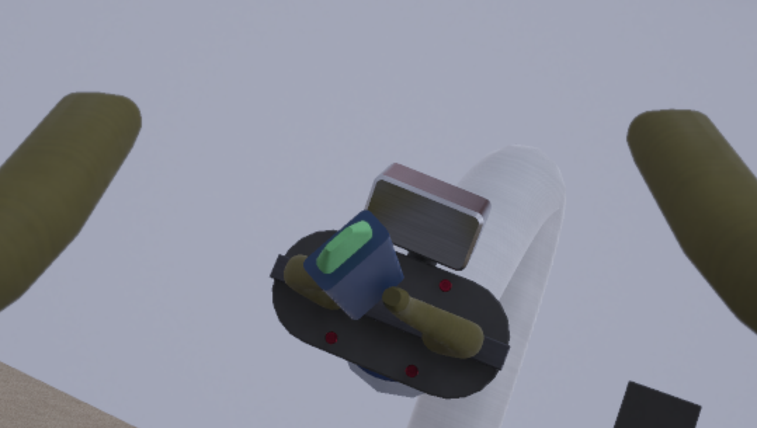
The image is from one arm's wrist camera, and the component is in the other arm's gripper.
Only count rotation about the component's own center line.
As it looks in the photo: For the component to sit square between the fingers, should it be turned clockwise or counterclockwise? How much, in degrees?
counterclockwise, 26.5 degrees

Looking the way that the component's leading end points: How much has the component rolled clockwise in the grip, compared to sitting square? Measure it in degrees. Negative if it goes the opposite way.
-26.5

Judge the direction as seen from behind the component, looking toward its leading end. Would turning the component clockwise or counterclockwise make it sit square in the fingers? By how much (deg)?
clockwise, 26.5 degrees

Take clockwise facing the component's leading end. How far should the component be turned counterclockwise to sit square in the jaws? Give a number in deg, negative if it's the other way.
26.5
